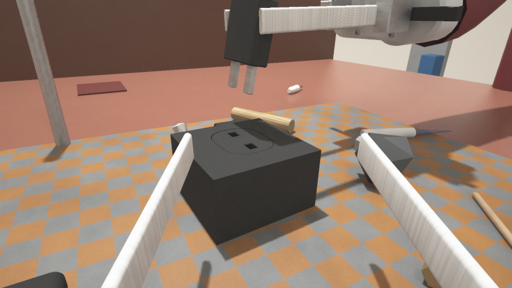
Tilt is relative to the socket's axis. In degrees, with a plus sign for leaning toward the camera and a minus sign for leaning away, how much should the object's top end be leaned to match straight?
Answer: +5°
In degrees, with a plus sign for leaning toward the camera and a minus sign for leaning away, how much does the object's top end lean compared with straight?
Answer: -5°
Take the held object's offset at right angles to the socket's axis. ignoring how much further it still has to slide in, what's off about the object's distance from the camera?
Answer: it's too far
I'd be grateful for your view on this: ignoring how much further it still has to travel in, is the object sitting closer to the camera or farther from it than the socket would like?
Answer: farther
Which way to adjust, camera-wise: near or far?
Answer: Near.
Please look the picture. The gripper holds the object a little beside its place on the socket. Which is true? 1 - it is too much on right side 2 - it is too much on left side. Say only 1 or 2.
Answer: 2
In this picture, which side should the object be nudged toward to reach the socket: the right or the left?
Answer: It should be nudged toward the right.
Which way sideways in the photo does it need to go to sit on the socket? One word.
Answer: right
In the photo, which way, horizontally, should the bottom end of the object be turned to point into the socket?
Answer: Right
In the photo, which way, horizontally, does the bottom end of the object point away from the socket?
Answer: Left
